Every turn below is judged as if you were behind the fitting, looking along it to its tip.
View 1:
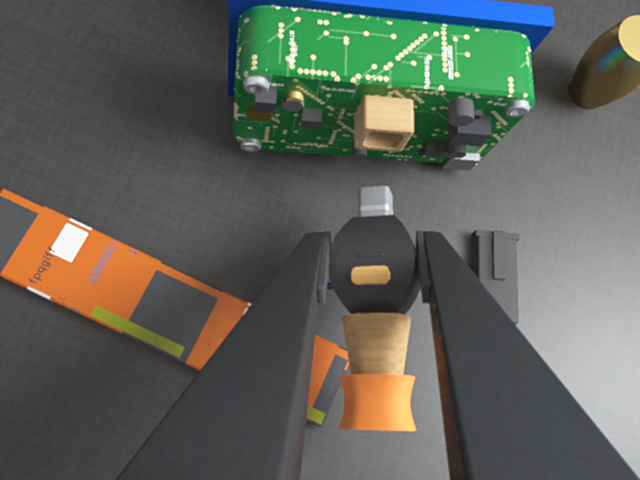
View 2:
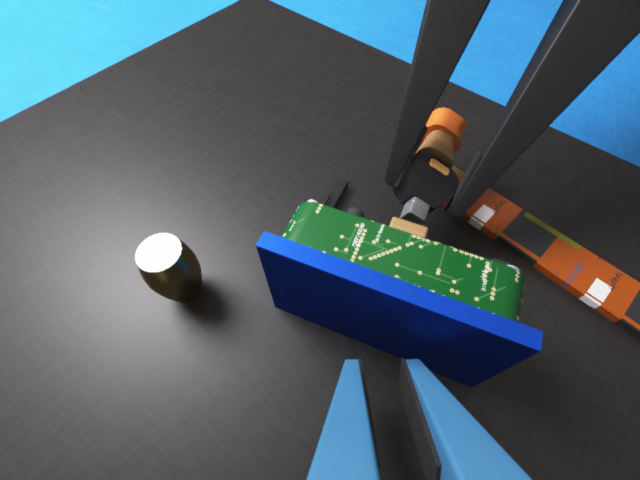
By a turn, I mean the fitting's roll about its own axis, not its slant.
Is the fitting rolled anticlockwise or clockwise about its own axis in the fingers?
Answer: anticlockwise
